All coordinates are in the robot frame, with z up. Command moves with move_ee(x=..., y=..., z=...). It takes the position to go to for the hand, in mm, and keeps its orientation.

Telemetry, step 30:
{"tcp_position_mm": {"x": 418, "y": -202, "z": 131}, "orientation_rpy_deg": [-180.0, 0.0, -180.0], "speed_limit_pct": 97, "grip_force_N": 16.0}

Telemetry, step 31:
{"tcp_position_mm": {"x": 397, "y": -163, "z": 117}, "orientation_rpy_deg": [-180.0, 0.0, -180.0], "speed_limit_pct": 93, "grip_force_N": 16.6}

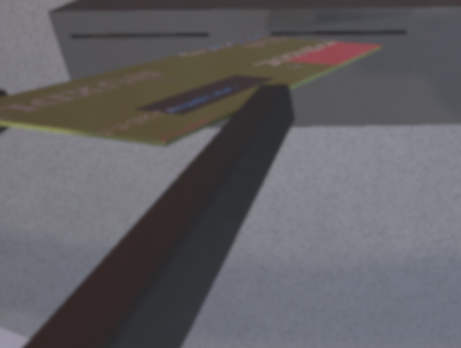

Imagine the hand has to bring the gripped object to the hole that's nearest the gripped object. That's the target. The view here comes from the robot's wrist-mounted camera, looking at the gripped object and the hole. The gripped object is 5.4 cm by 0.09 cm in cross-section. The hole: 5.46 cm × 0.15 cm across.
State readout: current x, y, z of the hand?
{"x": 397, "y": -163, "z": 117}
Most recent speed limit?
93%
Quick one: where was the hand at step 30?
{"x": 418, "y": -202, "z": 131}
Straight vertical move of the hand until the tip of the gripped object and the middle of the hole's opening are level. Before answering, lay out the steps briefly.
Now at {"x": 397, "y": -163, "z": 117}
Move by {"x": 0, "y": 0, "z": -9}
x: 397 + 0 = 397
y: -163 + 0 = -163
z: 117 - 9 = 108
So: move_ee(x=397, y=-163, z=108)
